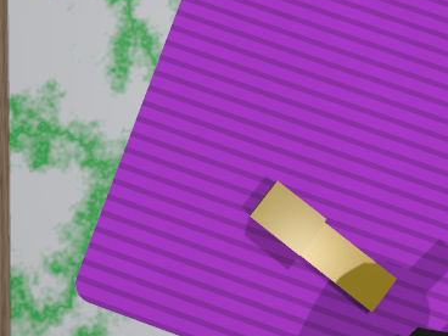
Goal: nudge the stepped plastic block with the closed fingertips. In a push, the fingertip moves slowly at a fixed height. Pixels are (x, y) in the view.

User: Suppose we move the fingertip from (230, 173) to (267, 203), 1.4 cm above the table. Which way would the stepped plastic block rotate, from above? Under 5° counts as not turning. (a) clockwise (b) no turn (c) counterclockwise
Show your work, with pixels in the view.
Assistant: In the view, it goes mostly right.
The center of mass is at (304, 232).
The push's line passes through the center of mass.
Pushing right, through the center of mass, slides it with almost no turn.
Answer: b
